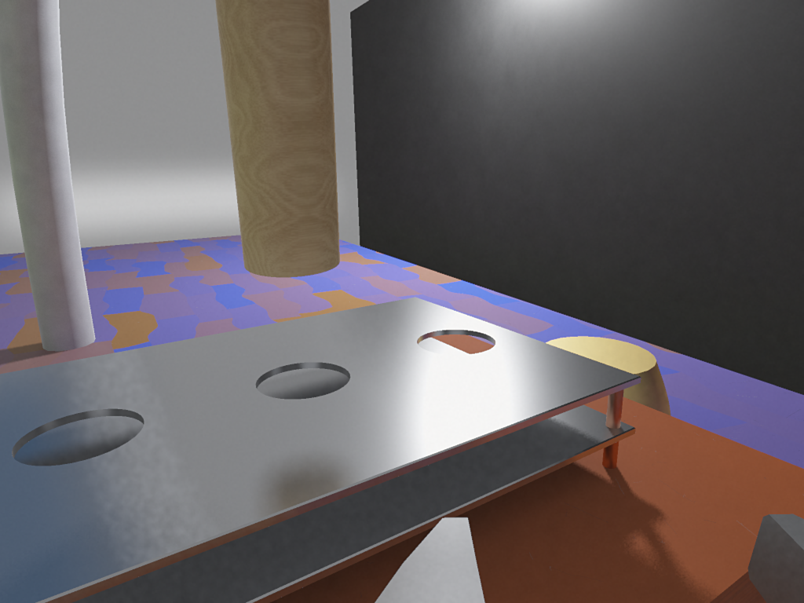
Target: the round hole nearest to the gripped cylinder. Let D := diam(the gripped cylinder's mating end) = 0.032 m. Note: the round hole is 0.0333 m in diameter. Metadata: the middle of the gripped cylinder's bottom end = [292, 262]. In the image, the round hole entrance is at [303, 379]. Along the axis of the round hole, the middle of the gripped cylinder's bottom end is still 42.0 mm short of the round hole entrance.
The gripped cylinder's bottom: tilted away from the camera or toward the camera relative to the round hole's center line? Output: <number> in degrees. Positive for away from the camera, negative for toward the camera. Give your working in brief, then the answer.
If it were straight, the gripped cylinder would be seen about 80° from end-on
It's seen about 73° from end-on
Its upper end leans 80 - 73 = 7° toward the camera, so its bottom points away from the camera
Answer: +7
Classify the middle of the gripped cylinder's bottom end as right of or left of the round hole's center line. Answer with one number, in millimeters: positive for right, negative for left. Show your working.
Bottom at [292, 262], round hole at [303, 379]
Gap along the axis ≈ 42.0 mm
Pushed straight in, it lands at [301, 377]
Its miss has a component of 2.0 px left
Scale that way ≈ 2.84 px/mm
Offset = 2.0 / 2.84 = 0.7 mm
Answer: -0.7
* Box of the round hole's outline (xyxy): [255, 362, 350, 399]
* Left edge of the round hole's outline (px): [255, 383]
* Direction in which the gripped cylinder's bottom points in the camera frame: [0.00, 0.93, 0.37]
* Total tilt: 7°
